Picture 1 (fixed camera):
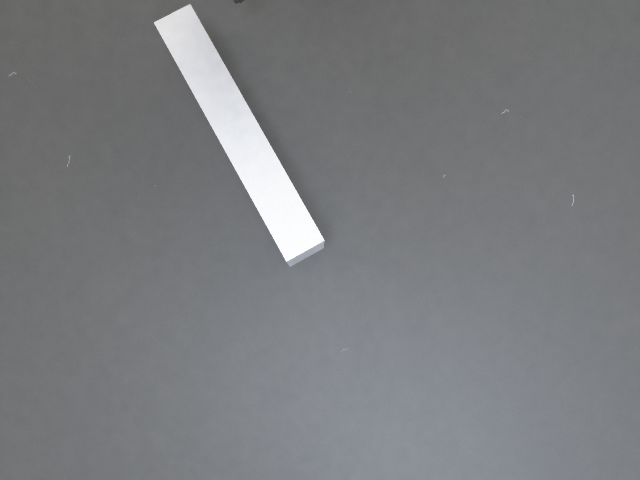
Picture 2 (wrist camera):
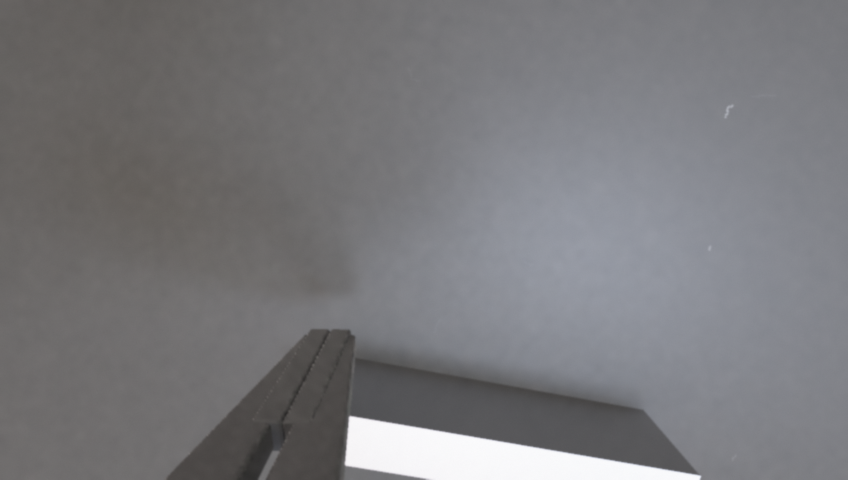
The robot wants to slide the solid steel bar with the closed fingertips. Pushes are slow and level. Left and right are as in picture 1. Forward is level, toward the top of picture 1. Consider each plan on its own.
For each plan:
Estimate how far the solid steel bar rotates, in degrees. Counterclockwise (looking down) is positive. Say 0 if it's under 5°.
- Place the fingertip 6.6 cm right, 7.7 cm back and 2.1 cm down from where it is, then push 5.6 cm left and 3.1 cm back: -20
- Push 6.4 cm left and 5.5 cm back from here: 40
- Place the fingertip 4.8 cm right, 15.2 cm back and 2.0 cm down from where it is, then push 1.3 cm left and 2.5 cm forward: 0
